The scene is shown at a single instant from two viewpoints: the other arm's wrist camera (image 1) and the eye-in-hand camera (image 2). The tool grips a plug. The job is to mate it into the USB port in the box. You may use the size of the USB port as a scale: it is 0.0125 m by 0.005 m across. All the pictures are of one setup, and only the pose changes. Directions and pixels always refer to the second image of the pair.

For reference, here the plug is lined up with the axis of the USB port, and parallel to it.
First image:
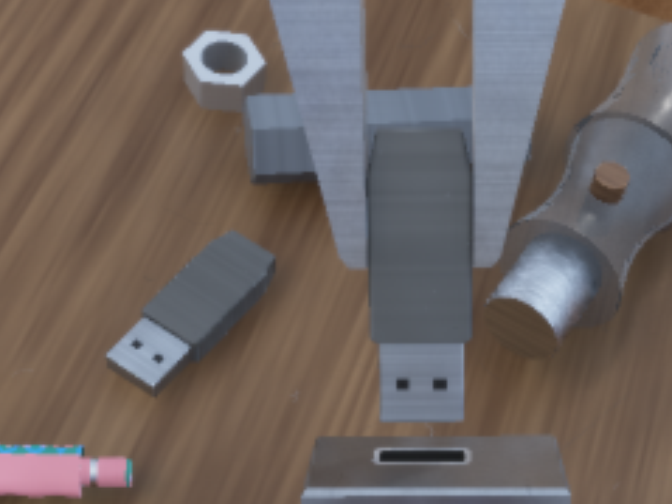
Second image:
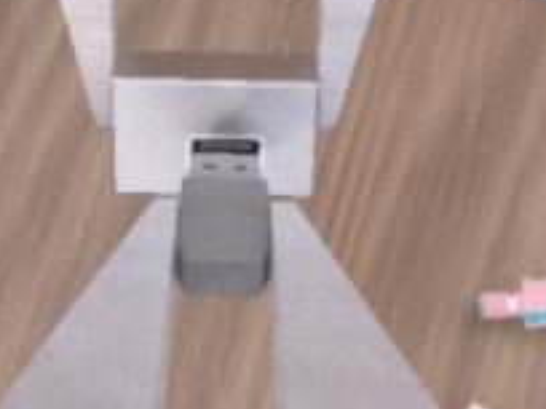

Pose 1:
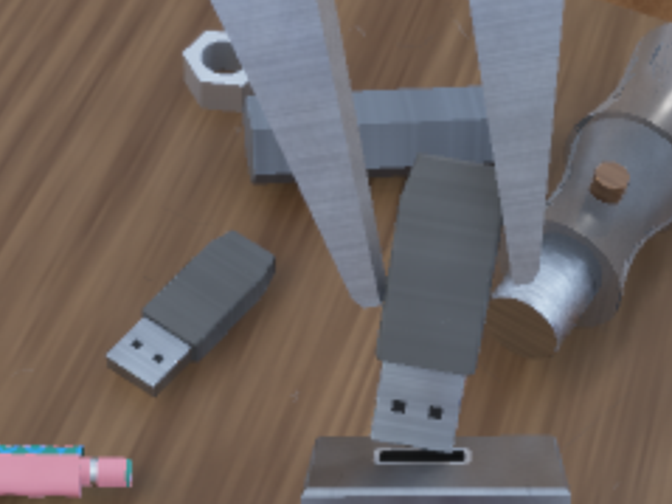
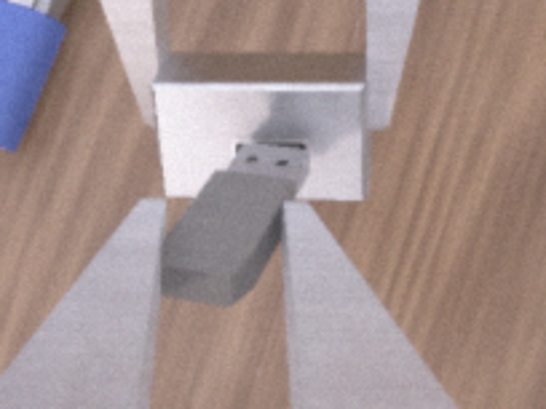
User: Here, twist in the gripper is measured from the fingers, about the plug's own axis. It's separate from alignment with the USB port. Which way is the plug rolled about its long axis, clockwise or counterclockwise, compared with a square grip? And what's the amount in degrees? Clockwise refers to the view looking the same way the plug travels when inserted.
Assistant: Counterclockwise, 4 deg

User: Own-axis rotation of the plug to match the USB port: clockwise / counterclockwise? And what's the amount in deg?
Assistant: Counterclockwise, 2 deg

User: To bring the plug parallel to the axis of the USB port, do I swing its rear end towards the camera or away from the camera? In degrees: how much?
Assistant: Towards, 5 deg

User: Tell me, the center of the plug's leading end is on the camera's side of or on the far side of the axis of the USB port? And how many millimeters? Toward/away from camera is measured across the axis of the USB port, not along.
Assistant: Camera's side, 1.5 mm
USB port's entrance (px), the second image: (271, 155)
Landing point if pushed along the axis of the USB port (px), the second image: (279, 150)
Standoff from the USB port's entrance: 2.5 mm

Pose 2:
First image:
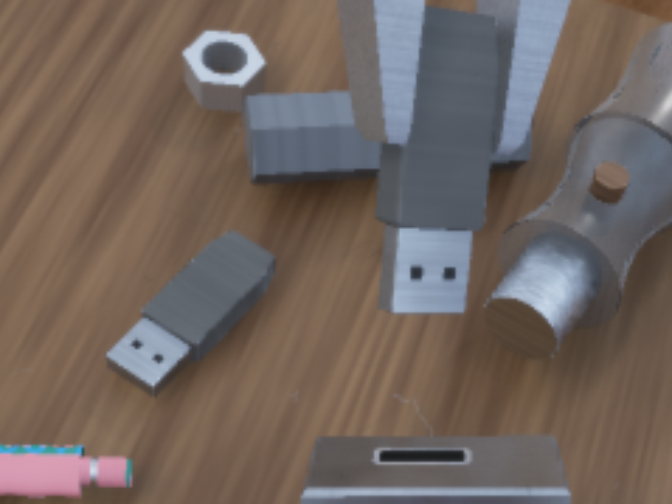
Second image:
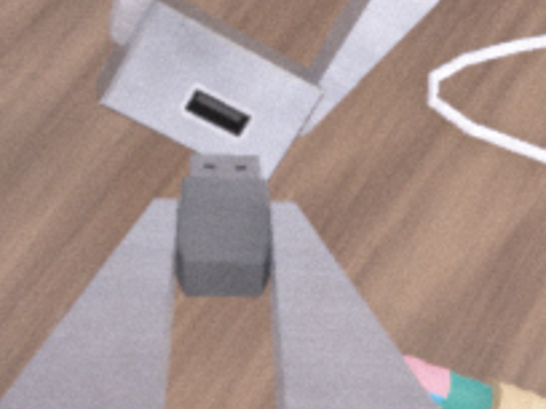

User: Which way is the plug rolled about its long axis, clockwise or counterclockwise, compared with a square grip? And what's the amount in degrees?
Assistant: 0 deg

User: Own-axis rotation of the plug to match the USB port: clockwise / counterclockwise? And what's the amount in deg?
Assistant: Clockwise, 30 deg

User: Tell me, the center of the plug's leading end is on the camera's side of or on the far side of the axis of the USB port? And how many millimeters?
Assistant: Far side, 1.7 mm
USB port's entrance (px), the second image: (217, 113)
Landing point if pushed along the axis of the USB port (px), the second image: (210, 124)
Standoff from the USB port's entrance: 21.0 mm

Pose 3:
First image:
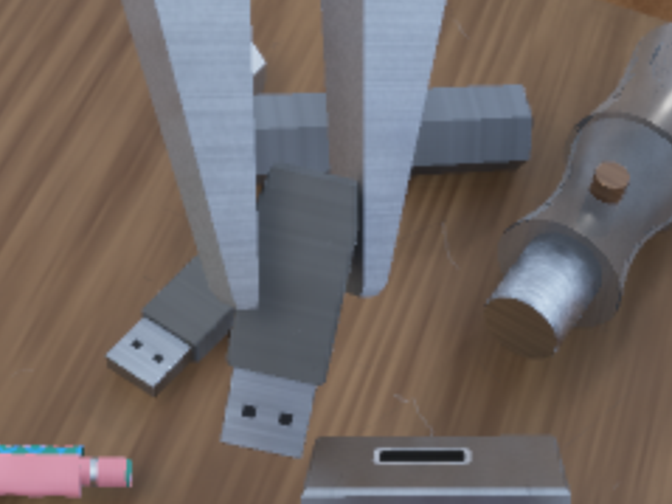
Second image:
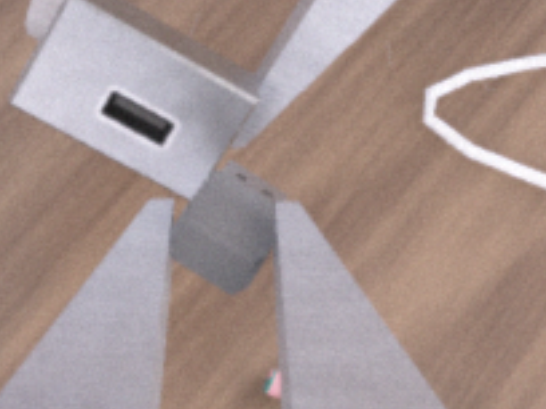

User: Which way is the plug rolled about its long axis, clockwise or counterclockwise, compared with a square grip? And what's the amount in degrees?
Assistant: Clockwise, 29 deg

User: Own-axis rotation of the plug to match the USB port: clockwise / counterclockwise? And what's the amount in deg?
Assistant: Clockwise, 1 deg

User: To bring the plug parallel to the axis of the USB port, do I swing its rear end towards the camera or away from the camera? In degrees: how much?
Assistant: Away, 7 deg

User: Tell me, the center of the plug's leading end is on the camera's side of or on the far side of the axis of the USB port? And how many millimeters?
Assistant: Far side, 12.3 mm
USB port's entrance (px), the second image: (137, 118)
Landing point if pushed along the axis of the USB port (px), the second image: (252, 184)
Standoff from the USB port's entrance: 1.5 mm

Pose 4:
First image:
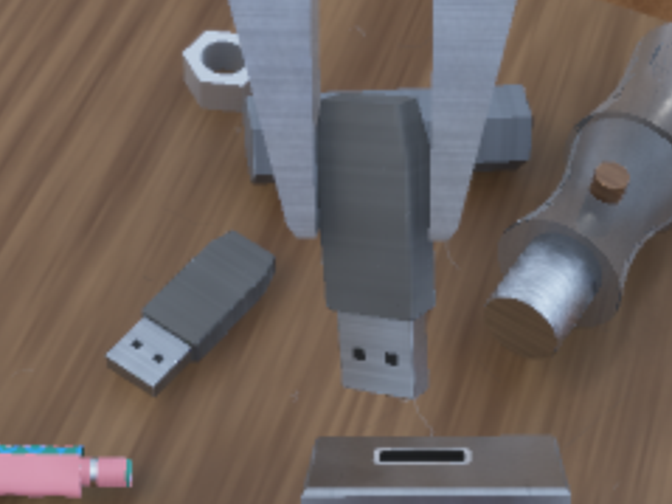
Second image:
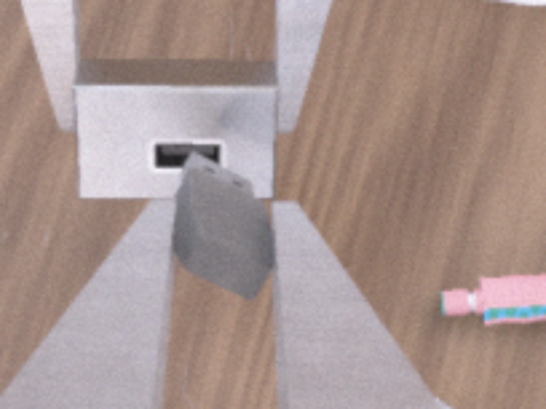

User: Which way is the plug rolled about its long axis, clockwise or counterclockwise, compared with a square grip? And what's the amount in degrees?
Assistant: Clockwise, 27 deg

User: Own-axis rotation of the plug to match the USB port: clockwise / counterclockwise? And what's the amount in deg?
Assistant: Counterclockwise, 28 deg

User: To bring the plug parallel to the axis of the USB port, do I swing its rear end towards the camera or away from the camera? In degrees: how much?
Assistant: Away, 5 deg

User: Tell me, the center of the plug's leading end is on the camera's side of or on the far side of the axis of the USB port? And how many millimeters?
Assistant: Camera's side, 0.6 mm
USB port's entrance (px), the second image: (187, 156)
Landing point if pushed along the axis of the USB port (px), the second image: (215, 153)
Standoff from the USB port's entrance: 10.6 mm
